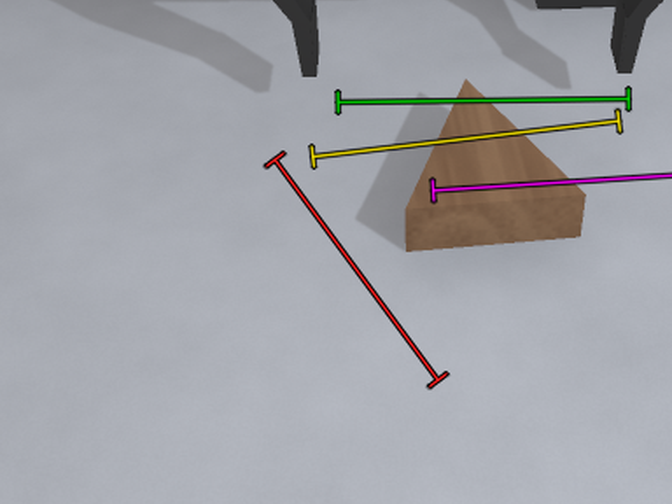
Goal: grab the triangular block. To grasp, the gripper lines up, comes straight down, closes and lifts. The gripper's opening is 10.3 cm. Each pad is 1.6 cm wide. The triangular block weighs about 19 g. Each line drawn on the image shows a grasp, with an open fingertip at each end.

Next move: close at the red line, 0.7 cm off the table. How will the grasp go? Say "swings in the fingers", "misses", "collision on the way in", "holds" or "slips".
misses
